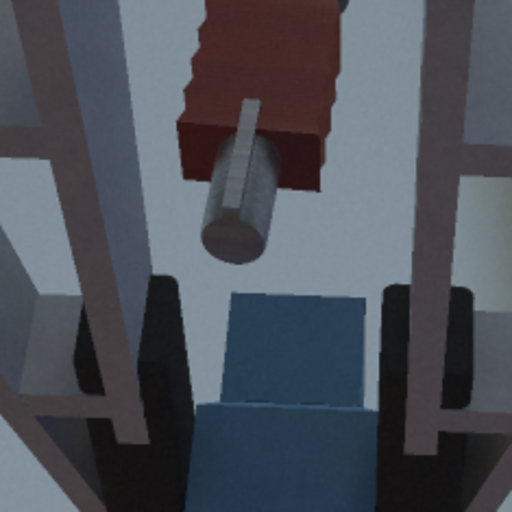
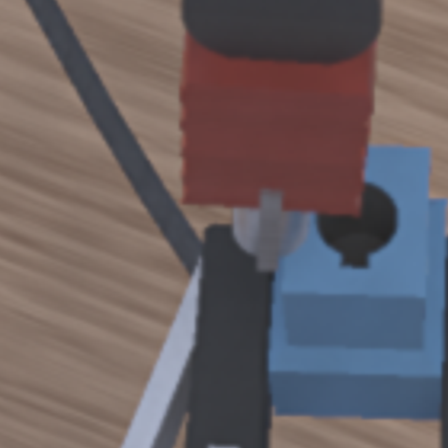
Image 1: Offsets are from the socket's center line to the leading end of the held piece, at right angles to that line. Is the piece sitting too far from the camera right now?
No

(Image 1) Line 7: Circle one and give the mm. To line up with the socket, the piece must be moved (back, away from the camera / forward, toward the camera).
Back, away from the camera, 3.5 mm

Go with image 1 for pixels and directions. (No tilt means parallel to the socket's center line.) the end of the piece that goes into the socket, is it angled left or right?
left

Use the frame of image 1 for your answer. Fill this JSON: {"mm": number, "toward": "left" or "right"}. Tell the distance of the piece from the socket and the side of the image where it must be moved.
{"mm": 6.3, "toward": "right"}
